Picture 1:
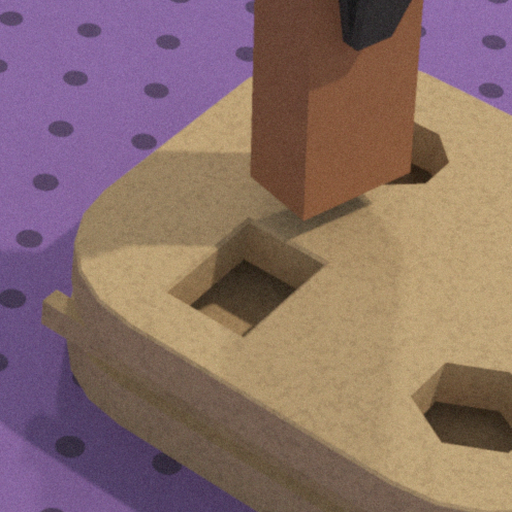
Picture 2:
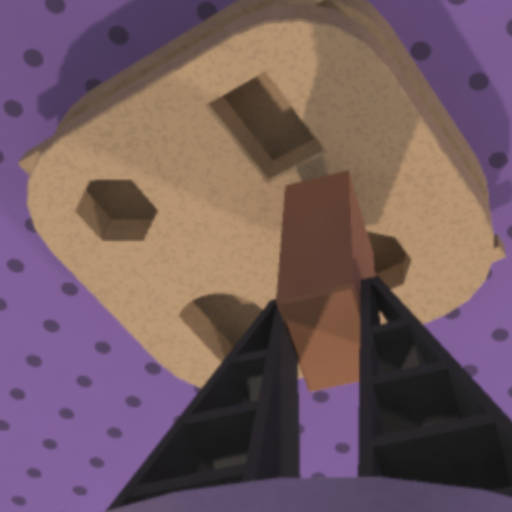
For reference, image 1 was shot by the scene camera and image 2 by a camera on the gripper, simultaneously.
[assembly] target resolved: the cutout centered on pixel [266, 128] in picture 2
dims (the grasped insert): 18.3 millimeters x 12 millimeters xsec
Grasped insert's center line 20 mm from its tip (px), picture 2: (330, 279)
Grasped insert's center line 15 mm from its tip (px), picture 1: (334, 89)
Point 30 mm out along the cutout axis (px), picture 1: (273, 101)

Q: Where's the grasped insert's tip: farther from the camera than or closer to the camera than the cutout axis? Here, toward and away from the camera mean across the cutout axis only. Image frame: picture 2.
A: Farther

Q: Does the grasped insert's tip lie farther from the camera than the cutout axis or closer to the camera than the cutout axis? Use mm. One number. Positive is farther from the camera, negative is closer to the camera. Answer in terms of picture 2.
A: 14.1

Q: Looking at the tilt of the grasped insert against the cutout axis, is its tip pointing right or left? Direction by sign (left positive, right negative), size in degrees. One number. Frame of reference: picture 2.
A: 3

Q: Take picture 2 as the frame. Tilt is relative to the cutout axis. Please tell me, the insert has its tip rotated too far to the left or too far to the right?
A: Too far to the left.
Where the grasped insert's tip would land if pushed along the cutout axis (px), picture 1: (325, 199)
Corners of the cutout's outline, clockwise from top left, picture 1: (166, 289), (249, 220), (325, 262), (243, 334)
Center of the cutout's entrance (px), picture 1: (246, 275)
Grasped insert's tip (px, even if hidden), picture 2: (329, 218)
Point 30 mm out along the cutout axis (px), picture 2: (241, 224)

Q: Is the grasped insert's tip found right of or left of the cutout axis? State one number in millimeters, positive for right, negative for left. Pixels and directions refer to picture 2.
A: 14.4

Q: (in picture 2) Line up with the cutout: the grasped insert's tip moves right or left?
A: Left
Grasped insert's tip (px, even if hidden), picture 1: (329, 177)
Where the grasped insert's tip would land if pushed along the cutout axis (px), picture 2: (331, 205)

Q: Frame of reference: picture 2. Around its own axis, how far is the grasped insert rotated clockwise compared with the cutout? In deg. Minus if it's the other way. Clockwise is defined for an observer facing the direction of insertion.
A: 18

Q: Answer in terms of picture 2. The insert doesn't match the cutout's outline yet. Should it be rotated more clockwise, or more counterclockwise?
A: It should be rotated more counterclockwise.

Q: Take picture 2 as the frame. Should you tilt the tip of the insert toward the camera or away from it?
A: toward
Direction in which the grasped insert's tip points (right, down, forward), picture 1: [0.06, 0.78, 0.63]
